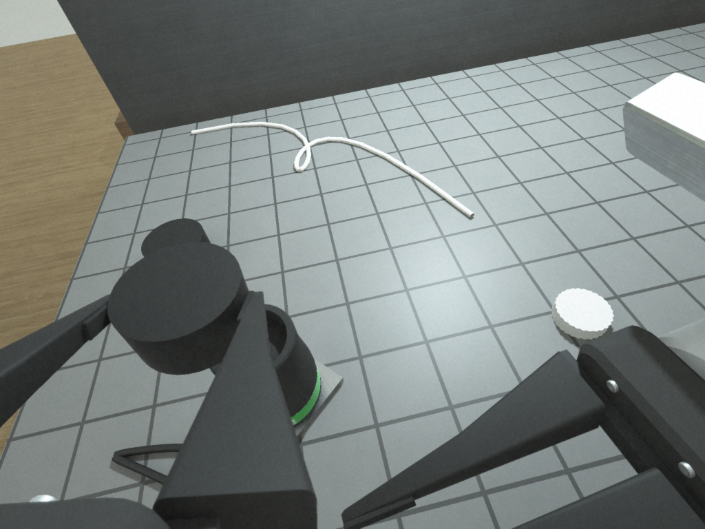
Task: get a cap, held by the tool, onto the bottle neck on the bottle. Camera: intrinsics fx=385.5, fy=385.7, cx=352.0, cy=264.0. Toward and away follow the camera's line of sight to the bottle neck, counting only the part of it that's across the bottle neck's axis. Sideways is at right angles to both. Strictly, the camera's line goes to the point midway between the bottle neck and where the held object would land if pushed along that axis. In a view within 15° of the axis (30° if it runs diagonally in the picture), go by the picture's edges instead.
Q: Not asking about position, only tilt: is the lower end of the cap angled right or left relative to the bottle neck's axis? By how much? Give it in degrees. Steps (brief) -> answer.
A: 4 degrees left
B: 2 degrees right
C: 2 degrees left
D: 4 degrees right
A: Lower end at (197, 322)
20 mm back along its center line: (182, 297)
If it were straight, that would be at (179, 298)
The difference has a component of 3.3 px right
At about 2.34 px/mm, that's 3.3 / 2.34 = 1.4 mm
Its top leans asin(1.4 / 20) = 4° that way, so its lower end points left
Answer: A
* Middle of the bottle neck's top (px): (250, 339)
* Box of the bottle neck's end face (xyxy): [206, 304, 293, 381]
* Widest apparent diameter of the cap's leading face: 125 px
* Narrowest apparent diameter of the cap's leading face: 87 px
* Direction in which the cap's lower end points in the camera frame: [0.04, 0.68, 0.73]
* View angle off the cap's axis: 41 degrees
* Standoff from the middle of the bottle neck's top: 34.4 mm
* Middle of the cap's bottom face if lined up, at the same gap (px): (230, 305)
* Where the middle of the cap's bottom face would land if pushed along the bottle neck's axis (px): (221, 355)
